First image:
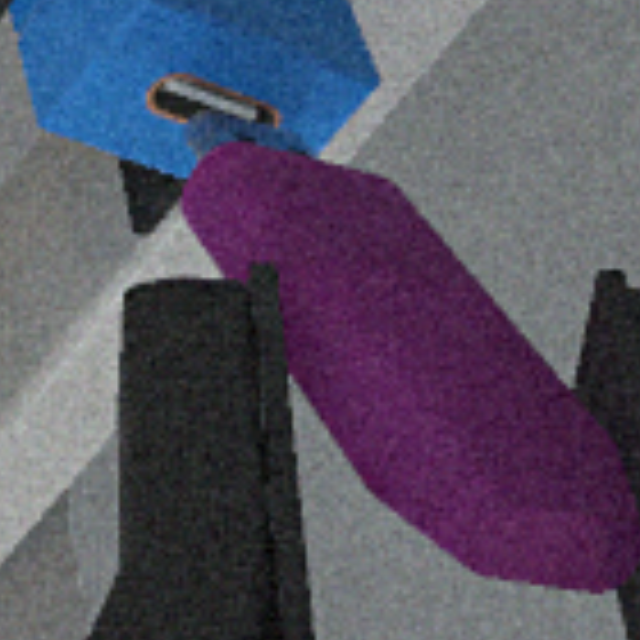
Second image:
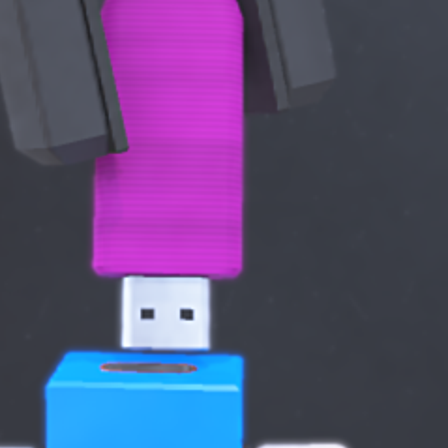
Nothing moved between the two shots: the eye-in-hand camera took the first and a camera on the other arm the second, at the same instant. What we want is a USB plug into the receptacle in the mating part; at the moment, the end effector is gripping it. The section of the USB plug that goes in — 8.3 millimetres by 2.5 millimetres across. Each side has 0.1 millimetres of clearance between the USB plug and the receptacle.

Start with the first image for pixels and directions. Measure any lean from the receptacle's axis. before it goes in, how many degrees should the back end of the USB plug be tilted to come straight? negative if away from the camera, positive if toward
-11°
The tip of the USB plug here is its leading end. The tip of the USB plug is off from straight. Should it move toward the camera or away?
toward
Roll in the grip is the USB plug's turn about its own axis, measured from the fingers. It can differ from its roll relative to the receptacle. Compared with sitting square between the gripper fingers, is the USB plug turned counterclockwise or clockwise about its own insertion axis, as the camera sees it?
Clockwise
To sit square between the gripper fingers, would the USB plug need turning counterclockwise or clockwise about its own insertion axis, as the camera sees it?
Counterclockwise
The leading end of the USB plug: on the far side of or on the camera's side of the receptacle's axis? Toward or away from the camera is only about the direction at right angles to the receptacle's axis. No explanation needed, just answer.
Far side
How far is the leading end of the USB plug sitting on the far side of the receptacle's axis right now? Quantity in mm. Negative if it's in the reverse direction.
1.3
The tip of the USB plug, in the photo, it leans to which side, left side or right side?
left
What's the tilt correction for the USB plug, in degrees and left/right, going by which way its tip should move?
11° right
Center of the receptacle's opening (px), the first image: (213,109)
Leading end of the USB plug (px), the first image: (243,137)
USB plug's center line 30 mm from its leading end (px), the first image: (477,444)
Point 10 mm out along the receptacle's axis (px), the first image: (254,232)
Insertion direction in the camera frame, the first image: [-0.19, -0.64, 0.75]
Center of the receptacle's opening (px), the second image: (148,368)
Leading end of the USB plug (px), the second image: (166,350)
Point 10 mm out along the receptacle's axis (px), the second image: (148,262)
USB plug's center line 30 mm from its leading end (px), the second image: (170,38)
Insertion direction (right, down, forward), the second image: [0.00, 0.99, 0.13]
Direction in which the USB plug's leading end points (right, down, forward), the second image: [-0.01, 0.99, -0.14]
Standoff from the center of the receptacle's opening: 1.7 mm
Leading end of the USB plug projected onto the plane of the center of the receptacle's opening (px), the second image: (166,368)
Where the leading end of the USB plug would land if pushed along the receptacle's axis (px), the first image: (236,117)
